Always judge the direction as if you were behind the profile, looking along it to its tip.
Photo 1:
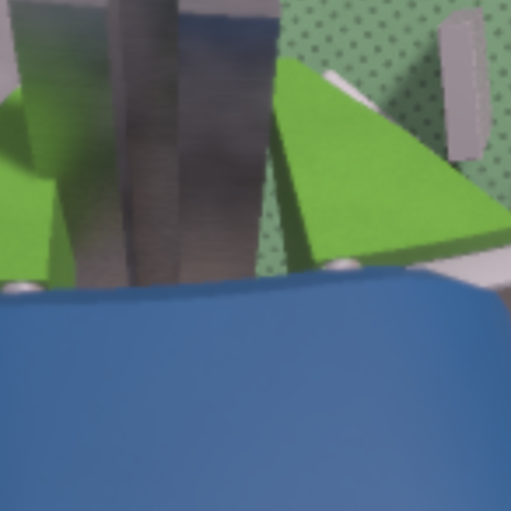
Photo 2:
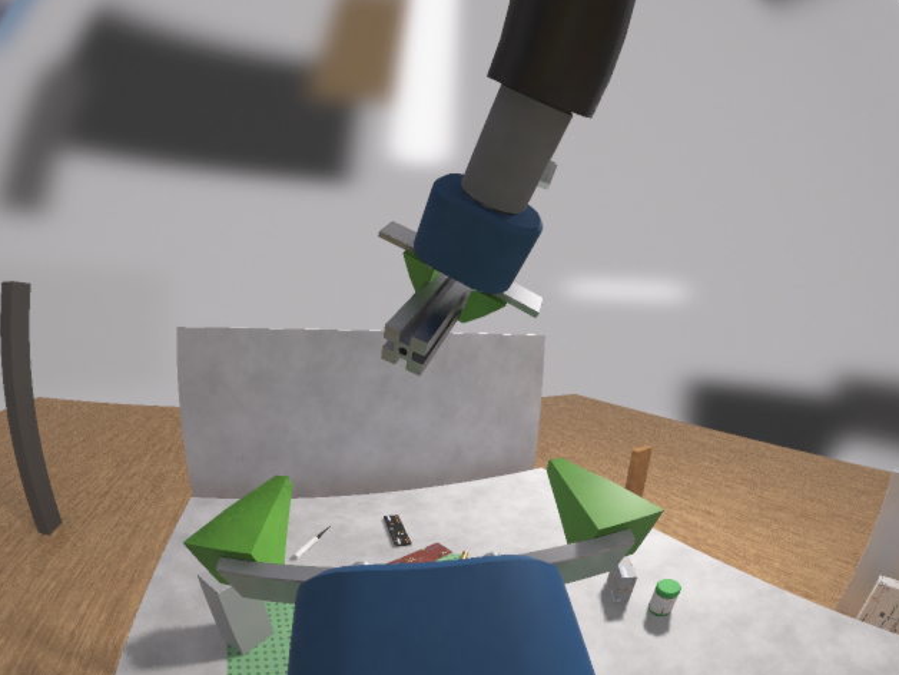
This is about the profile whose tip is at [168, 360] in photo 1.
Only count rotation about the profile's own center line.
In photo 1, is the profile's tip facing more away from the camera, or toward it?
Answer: Away
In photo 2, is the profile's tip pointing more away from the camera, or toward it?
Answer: Toward
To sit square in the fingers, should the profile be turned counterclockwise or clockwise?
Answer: Counterclockwise
